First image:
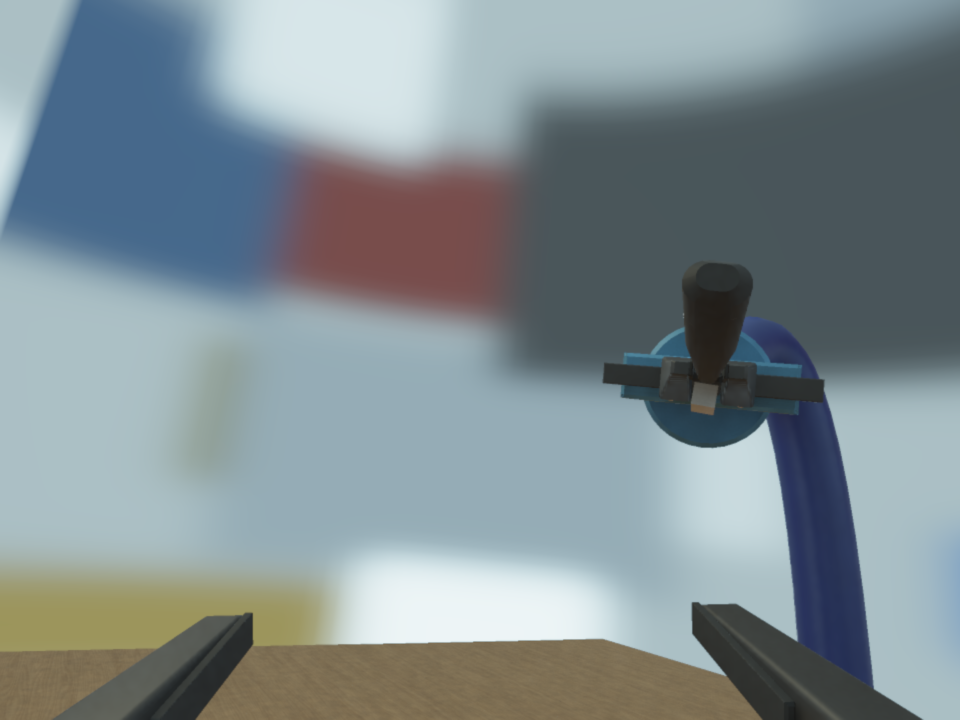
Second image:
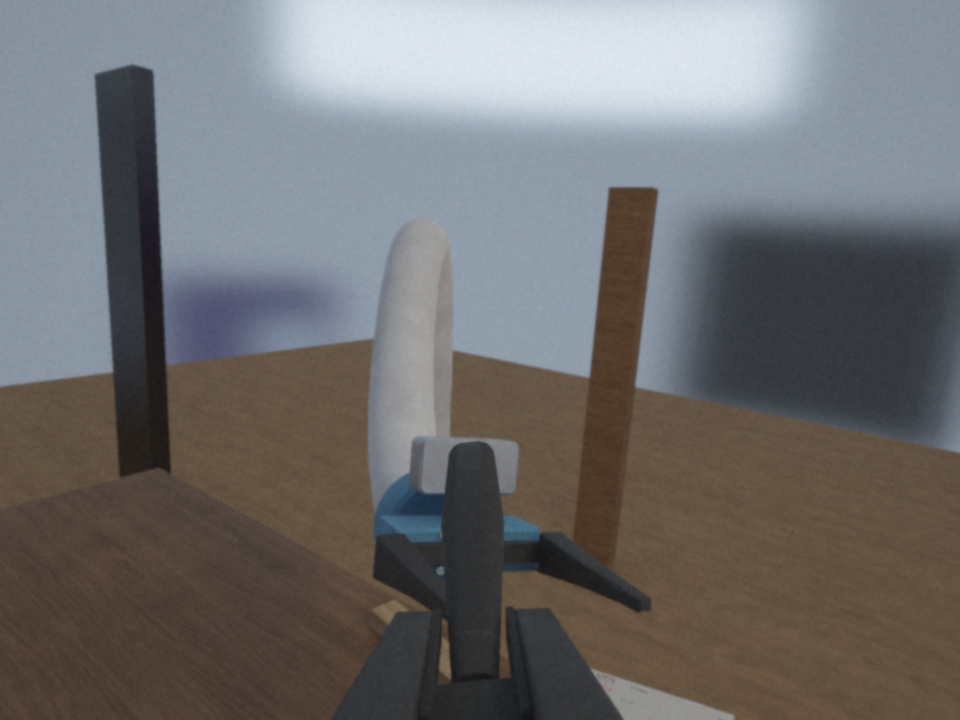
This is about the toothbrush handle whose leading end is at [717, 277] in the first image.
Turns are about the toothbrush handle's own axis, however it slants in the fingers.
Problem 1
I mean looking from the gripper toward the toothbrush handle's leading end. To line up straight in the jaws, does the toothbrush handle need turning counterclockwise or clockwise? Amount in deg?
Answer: 5.0 deg clockwise
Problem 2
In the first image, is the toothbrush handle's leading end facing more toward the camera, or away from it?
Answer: Toward
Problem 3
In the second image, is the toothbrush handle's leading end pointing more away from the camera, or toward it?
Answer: Away
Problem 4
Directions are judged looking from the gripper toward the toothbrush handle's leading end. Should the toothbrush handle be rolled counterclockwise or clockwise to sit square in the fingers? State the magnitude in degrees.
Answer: 5.0 deg clockwise
